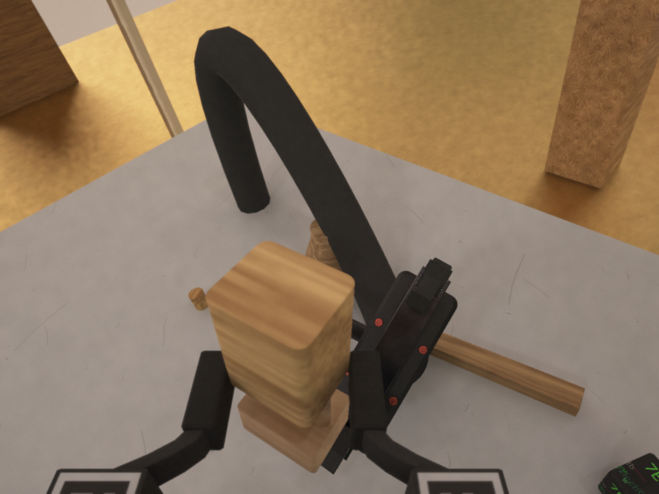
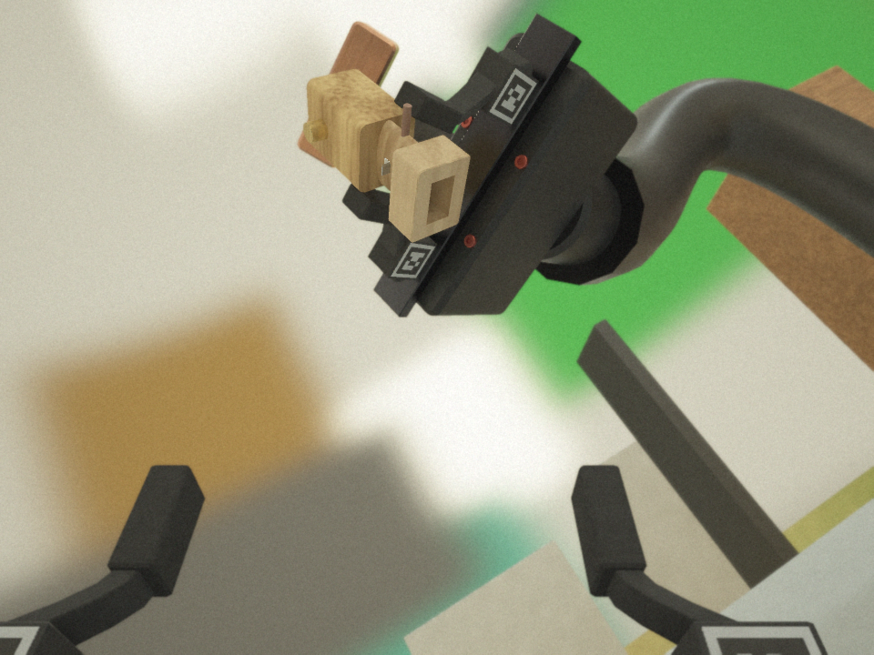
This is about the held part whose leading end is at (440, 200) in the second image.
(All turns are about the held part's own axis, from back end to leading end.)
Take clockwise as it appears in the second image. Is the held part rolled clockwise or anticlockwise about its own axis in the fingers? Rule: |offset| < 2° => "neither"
anticlockwise
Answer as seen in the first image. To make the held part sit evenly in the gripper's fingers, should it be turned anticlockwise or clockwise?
anticlockwise
